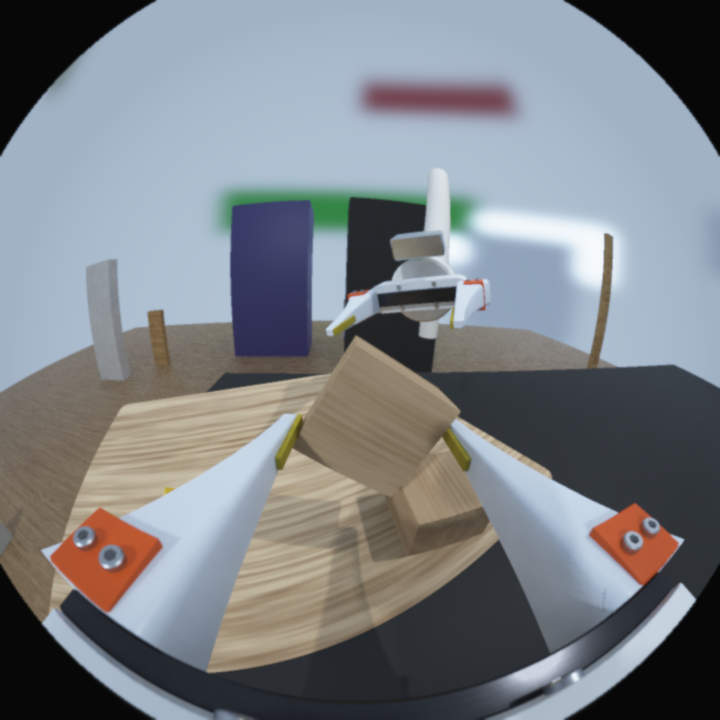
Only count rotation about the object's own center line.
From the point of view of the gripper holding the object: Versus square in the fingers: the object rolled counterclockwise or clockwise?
Clockwise
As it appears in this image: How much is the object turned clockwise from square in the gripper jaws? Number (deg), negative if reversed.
30.6
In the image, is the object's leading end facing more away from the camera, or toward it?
Away
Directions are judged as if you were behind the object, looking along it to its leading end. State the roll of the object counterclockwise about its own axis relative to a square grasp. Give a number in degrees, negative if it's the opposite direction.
-30.6
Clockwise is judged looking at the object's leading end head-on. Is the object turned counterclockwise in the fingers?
Yes
